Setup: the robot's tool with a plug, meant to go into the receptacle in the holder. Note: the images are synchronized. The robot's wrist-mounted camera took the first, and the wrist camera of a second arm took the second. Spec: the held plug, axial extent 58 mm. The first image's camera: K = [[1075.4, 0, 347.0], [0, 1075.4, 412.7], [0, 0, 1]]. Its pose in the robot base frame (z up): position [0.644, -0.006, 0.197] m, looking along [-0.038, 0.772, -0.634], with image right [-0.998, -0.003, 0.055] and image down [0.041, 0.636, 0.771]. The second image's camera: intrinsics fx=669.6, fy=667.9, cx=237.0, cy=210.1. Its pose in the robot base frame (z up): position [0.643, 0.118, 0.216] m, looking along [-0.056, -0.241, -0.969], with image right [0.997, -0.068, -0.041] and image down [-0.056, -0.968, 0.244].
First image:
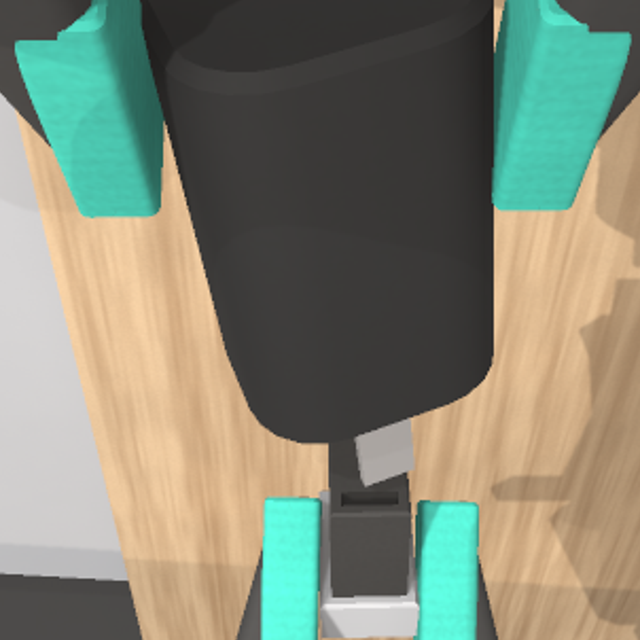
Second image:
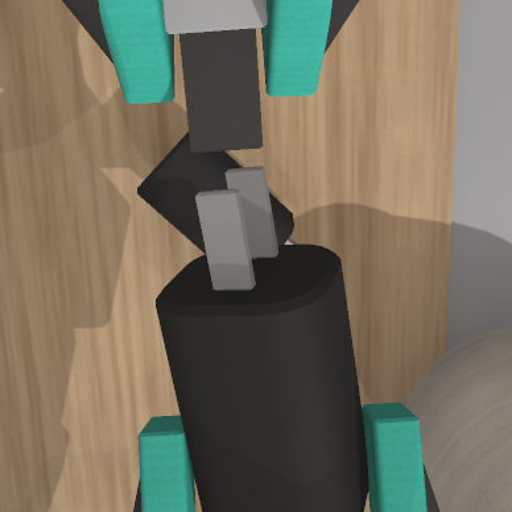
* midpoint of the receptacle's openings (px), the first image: [367, 461]
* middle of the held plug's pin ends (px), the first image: [368, 437]
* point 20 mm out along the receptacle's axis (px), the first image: [369, 340]
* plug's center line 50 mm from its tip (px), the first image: [319, 72]
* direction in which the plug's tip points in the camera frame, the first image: [0.10, 0.66, 0.75]
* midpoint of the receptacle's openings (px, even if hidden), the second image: [228, 135]
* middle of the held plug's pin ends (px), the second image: [231, 178]
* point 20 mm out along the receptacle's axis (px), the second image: [237, 254]
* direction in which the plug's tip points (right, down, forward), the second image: [-0.17, -0.95, -0.27]
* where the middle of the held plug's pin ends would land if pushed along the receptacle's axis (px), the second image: [227, 138]
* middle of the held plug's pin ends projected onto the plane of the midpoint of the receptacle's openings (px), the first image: [368, 473]

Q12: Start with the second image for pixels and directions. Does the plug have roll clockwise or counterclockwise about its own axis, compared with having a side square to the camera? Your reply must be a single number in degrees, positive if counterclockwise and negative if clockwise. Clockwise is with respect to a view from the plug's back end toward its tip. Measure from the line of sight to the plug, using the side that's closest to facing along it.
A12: 22.1

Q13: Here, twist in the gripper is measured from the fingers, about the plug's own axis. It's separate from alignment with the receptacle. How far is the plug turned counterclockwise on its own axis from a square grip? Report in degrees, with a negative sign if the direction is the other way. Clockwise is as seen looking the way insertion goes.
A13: 18.9

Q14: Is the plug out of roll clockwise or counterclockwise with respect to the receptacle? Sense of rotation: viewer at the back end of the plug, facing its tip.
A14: counterclockwise

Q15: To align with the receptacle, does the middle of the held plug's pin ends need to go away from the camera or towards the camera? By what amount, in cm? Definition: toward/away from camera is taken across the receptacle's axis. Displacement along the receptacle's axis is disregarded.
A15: away, 0.21 cm

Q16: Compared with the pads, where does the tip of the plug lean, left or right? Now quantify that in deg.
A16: left, 5.8°

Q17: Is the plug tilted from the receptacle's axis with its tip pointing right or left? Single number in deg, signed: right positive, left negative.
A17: -5.5

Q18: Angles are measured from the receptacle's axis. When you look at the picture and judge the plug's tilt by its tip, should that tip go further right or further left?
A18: The tip should go further right.

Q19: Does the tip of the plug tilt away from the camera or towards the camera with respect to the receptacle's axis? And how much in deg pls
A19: away, 5.1°

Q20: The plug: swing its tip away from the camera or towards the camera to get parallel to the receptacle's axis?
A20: towards

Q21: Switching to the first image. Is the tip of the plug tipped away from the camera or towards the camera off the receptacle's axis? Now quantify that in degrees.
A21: away, 5.2°

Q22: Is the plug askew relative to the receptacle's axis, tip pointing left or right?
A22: right

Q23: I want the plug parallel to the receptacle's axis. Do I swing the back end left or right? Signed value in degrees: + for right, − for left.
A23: 5.5
